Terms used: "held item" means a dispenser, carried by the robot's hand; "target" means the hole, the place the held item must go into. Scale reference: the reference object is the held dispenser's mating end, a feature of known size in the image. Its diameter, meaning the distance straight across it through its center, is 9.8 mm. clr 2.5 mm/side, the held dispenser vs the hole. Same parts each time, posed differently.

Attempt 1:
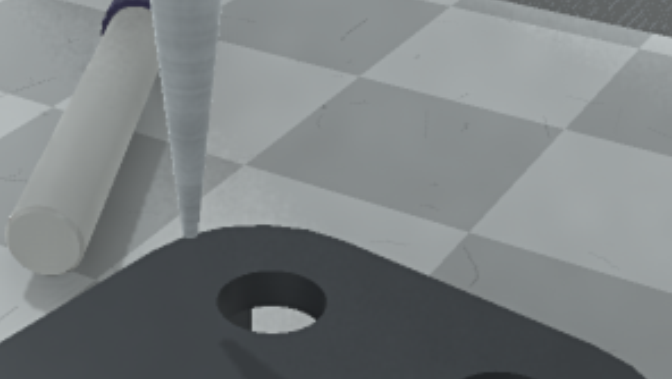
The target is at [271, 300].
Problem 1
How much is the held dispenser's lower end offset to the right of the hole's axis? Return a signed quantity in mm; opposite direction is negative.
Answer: -10.5
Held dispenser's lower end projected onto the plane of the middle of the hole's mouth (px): [193, 306]
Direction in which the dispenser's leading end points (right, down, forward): [-0.03, 0.77, 0.63]
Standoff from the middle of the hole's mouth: 11.0 mm

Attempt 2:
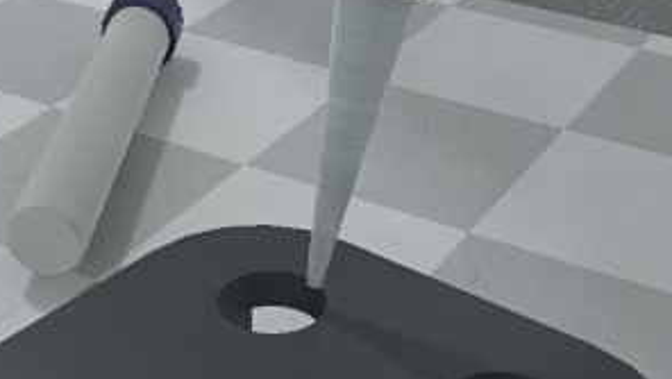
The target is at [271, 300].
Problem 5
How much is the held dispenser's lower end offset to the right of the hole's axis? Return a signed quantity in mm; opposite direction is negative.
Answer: 5.5
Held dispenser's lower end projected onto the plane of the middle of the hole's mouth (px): [312, 303]
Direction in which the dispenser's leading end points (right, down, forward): [-0.19, 0.86, 0.47]
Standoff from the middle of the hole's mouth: 2.9 mm

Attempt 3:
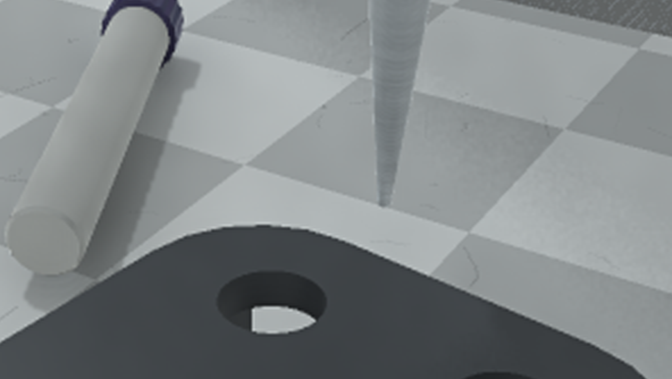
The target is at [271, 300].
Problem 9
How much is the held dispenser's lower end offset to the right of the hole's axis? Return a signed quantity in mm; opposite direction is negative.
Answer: 15.2
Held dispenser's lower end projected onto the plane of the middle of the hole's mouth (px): [384, 204]
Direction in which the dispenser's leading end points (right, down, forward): [-0.01, 0.76, 0.65]
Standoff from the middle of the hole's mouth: 0.1 mm

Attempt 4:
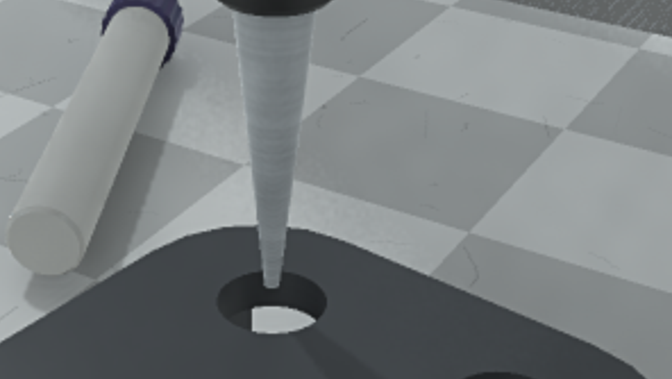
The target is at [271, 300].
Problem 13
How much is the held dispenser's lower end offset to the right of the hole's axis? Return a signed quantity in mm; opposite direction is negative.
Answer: 0.0
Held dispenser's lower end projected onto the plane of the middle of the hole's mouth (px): [271, 300]
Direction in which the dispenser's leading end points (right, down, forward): [-0.01, 0.76, 0.65]
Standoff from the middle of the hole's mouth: 2.7 mm

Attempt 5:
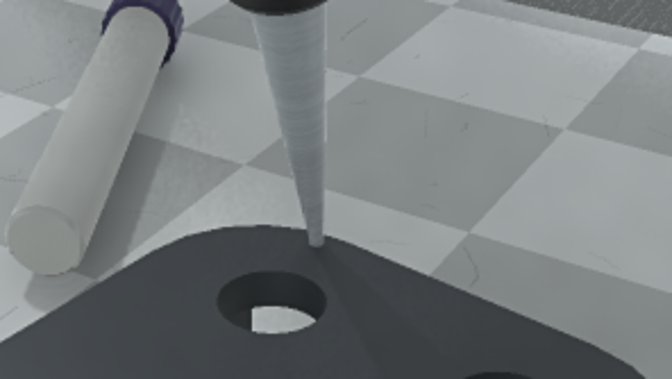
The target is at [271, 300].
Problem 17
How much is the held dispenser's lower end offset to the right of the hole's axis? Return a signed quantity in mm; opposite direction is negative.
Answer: 6.0
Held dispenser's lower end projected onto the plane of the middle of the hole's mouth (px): [317, 244]
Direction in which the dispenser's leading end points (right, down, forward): [0.12, 0.67, 0.73]
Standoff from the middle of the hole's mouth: 0.3 mm

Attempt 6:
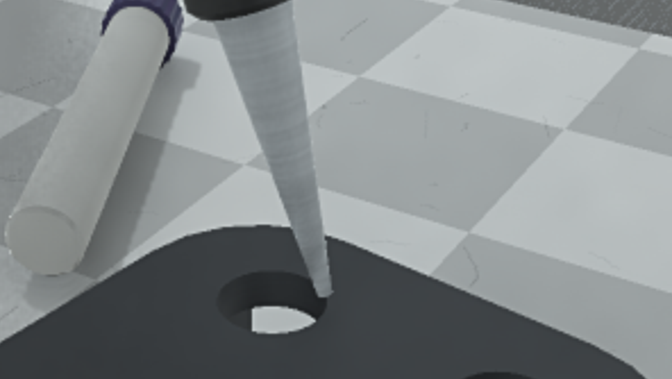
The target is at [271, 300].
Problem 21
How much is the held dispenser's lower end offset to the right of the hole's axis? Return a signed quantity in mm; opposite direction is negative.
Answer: 7.0
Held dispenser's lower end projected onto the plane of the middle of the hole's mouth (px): [324, 304]
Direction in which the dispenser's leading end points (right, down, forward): [0.25, 0.82, 0.52]
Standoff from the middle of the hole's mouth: 1.7 mm

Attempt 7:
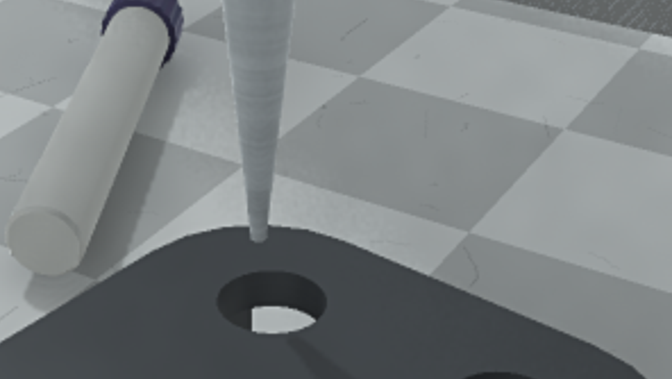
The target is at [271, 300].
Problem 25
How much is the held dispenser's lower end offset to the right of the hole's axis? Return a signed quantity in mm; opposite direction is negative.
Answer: -1.8
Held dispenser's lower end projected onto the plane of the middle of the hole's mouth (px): [258, 305]
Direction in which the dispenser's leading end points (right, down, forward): [-0.01, 0.76, 0.65]
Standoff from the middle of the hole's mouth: 10.3 mm

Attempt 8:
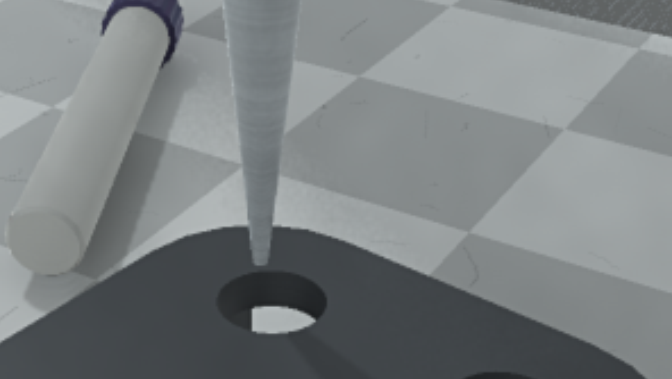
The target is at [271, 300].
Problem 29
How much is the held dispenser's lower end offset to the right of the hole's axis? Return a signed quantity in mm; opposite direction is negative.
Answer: -1.5
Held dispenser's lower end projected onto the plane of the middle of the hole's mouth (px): [260, 298]
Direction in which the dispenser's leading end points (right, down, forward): [-0.01, 0.76, 0.65]
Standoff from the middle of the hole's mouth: 5.8 mm
